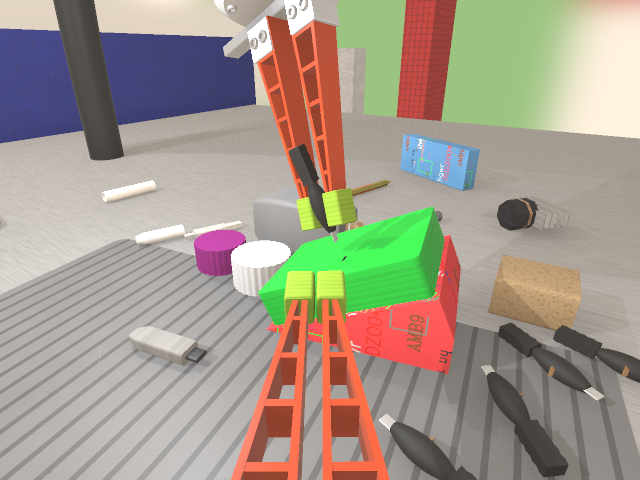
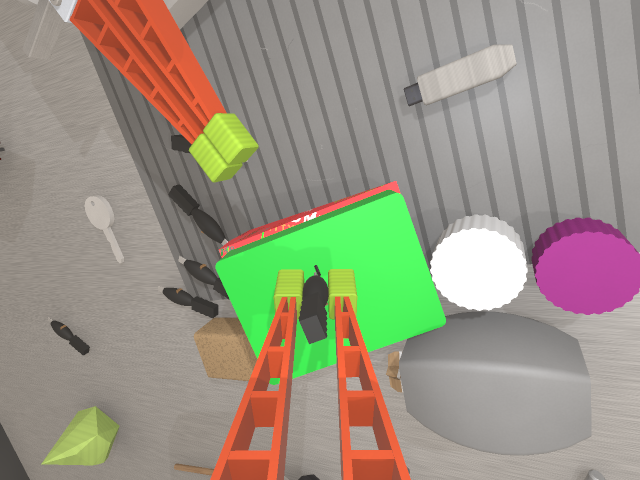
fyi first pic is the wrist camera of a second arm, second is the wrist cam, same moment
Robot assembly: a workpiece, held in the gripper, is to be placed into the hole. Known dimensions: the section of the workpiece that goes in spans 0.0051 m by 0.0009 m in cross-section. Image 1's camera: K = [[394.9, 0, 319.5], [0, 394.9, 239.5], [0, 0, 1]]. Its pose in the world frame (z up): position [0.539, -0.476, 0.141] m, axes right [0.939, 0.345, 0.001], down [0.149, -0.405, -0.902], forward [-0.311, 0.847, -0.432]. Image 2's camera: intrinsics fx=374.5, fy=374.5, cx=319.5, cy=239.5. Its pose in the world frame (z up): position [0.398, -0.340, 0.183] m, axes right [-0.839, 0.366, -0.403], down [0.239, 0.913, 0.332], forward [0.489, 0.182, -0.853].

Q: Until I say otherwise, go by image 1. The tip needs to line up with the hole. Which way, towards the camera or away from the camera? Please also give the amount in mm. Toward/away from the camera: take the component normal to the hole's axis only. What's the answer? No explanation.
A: 0.1 mm away

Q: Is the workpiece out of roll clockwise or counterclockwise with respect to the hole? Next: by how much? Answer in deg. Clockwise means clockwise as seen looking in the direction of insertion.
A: 0°

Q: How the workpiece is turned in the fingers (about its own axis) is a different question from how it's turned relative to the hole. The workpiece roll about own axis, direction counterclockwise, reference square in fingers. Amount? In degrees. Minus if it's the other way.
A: 21
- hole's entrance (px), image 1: [344, 258]
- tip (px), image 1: [336, 240]
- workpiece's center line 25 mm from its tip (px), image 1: [318, 197]
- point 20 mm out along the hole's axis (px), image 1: [330, 225]
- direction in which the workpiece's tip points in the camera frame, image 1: [0.39, 0.88, 0.26]
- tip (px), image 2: [317, 277]
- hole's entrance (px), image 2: [317, 270]
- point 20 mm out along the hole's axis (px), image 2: [316, 284]
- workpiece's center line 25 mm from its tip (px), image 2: [315, 297]
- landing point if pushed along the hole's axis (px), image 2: [317, 270]
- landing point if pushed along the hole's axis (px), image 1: [344, 258]
